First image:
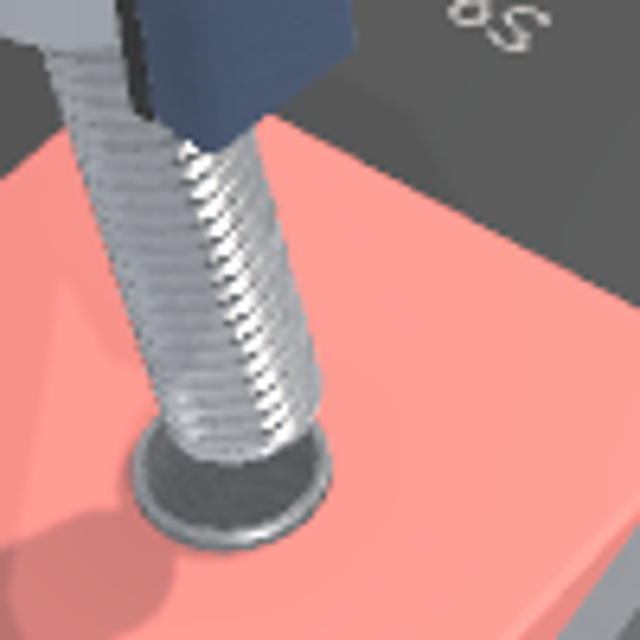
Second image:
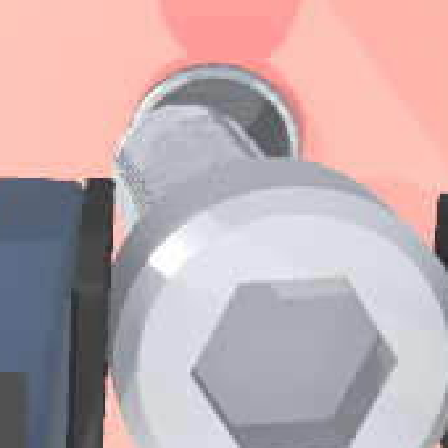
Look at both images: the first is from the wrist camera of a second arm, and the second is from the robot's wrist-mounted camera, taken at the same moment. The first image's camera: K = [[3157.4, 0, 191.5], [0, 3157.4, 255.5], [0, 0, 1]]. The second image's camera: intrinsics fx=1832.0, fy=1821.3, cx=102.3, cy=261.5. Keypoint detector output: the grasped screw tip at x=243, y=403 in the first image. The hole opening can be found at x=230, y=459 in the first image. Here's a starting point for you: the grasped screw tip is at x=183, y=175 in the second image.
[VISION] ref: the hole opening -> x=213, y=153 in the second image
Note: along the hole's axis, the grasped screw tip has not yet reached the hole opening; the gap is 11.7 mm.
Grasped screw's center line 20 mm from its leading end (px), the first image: x=200, y=259
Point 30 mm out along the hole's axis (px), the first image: x=201, y=250
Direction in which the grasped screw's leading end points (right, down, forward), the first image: [0.21, 0.68, 0.70]
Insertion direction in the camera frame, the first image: [0.10, 0.68, 0.73]
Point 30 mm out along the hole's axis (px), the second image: x=223, y=227
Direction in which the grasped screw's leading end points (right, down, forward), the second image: [-0.06, -0.23, 0.97]
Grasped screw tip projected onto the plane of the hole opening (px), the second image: x=182, y=149
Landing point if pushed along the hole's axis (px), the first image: x=253, y=480
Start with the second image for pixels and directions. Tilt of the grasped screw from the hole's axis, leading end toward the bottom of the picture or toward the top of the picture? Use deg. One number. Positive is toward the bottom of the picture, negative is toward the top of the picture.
4
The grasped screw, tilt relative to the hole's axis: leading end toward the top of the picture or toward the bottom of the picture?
Down
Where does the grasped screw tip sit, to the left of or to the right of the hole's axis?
Left
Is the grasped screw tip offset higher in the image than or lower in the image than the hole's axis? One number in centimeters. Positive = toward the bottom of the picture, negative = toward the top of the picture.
-0.04
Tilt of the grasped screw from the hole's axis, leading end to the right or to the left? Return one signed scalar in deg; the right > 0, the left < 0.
-5
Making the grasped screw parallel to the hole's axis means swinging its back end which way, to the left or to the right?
Left
